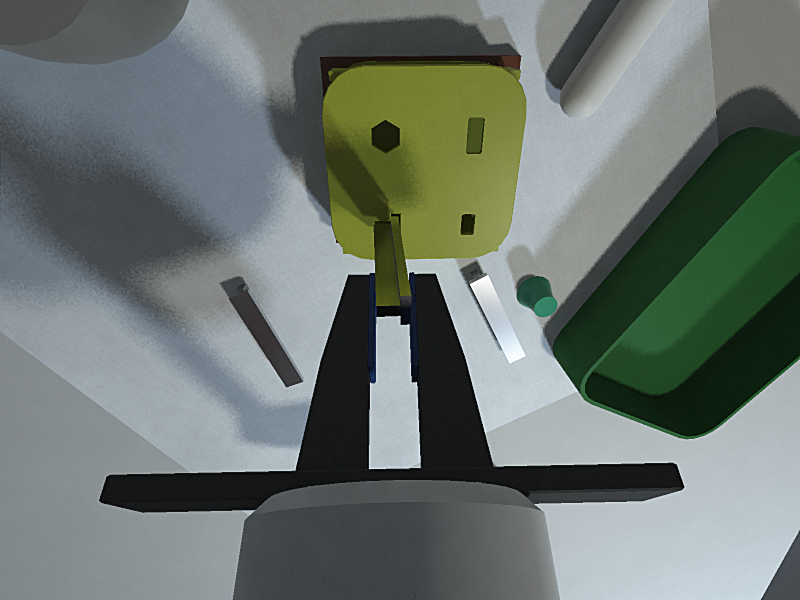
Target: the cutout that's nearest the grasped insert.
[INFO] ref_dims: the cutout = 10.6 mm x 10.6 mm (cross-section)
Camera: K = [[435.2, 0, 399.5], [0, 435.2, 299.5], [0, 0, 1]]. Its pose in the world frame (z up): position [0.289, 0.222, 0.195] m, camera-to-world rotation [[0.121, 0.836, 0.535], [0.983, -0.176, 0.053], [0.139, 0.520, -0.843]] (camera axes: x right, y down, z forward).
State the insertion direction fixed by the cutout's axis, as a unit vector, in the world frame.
[0.01, 0.10, -0.99]
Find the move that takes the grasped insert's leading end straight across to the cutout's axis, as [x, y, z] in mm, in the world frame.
[0.4, 0.6, 0.1]
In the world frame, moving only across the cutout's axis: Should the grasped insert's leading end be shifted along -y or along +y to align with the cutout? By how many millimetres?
0.6 mm +y
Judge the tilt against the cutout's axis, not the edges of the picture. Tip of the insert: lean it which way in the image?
Right
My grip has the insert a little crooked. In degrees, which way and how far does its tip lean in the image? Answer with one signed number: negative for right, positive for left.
1.8°
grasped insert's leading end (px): (385, 228)
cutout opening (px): (387, 226)
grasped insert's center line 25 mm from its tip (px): (388, 255)
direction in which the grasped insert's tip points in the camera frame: [-0.06, -0.53, 0.85]
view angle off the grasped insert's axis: 22.5 deg
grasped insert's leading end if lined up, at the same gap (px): (387, 229)
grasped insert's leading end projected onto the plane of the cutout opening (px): (385, 225)
